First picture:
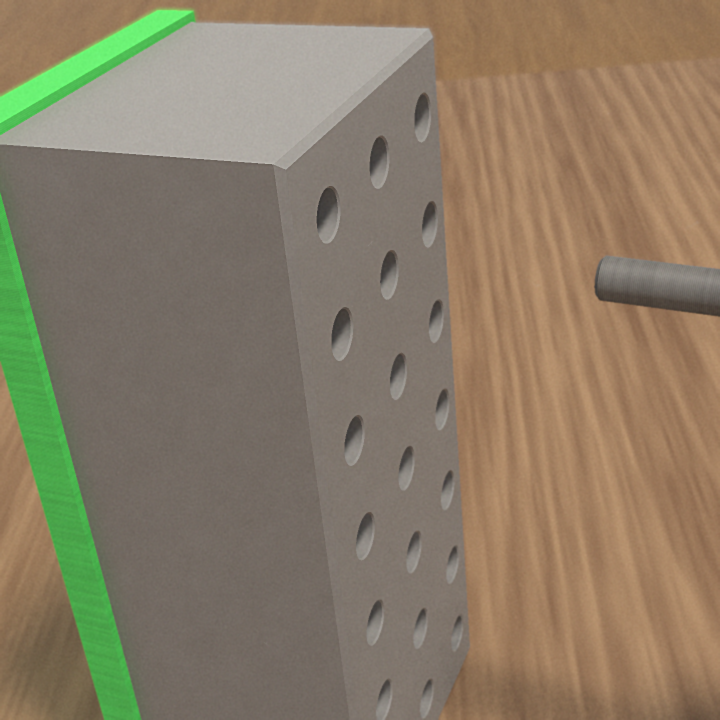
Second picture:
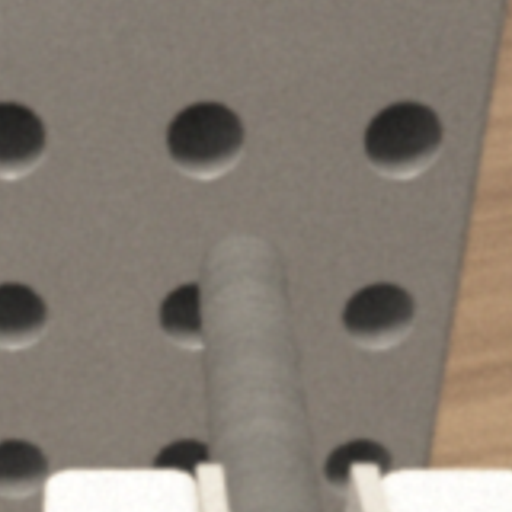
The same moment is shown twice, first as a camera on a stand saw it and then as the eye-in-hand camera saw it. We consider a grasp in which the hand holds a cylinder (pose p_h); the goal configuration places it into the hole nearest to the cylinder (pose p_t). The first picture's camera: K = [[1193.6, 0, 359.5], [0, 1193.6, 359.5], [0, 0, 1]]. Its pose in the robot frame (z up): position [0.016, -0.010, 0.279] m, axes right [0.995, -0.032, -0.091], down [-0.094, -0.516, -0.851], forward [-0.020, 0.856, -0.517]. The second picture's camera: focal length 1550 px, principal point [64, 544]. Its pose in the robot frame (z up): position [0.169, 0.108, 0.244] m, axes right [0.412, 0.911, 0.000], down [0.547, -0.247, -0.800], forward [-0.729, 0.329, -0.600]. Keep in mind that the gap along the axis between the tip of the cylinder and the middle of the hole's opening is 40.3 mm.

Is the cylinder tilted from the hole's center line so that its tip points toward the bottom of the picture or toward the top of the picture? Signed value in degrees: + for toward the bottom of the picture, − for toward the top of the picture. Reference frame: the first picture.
-1

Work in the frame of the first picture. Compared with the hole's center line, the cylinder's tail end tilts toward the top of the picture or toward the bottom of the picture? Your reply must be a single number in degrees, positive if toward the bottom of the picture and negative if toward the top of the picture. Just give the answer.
+1

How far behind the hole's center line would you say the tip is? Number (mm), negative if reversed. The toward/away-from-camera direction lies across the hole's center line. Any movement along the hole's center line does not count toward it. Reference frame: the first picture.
-1.6

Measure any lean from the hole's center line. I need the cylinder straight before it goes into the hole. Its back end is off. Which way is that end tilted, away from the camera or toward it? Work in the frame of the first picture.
Toward the camera.

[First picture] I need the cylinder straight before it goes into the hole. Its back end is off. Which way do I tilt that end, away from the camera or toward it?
Away from the camera.

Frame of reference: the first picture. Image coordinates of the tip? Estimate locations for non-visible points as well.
[599, 277]

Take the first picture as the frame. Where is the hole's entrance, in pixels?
[389, 274]

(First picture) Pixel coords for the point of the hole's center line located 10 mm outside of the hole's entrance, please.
[438, 280]

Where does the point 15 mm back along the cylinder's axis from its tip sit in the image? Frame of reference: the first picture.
[684, 288]

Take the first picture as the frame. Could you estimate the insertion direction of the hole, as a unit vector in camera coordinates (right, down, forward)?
[-0.92, -0.13, 0.37]

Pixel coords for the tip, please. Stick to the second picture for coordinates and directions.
[241, 268]

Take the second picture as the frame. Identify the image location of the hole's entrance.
[205, 140]

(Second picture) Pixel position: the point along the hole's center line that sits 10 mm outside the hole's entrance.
[211, 175]

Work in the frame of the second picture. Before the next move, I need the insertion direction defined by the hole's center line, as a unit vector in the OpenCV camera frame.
[0.00, -0.60, 0.80]

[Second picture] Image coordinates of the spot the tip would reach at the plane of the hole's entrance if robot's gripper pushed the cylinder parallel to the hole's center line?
[209, 108]

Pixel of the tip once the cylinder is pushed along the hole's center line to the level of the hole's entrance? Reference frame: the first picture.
[388, 256]
